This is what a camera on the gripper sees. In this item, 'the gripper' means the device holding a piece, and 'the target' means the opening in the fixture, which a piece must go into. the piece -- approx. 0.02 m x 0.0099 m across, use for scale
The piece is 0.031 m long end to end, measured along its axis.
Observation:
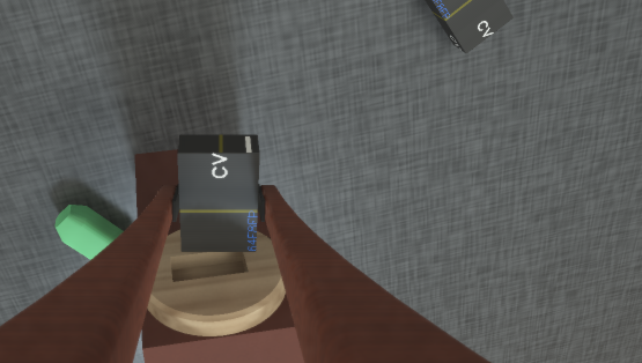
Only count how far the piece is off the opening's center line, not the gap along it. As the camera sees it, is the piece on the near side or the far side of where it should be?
the far side
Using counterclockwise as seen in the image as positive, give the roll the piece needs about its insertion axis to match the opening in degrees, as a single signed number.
8
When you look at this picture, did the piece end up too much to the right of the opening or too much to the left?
right
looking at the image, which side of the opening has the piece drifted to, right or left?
right
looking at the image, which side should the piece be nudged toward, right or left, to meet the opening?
left
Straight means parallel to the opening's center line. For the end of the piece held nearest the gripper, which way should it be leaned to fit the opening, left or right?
left
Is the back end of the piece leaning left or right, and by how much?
Right, 3°
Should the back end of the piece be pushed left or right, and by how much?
Left, 3°
